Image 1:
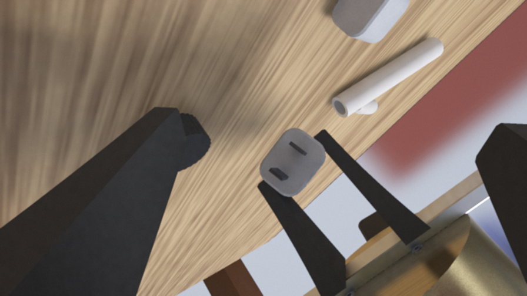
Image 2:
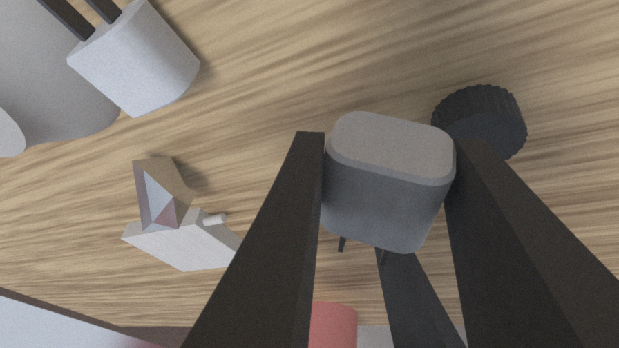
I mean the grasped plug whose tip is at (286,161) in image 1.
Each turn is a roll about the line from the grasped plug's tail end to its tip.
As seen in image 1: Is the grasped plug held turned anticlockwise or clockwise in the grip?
anticlockwise
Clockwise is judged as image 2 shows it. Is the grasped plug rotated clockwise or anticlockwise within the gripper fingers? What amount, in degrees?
13° clockwise
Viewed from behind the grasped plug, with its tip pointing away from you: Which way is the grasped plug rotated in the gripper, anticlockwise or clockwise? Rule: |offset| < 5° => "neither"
clockwise
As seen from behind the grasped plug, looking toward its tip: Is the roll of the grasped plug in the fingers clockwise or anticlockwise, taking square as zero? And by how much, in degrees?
13° clockwise
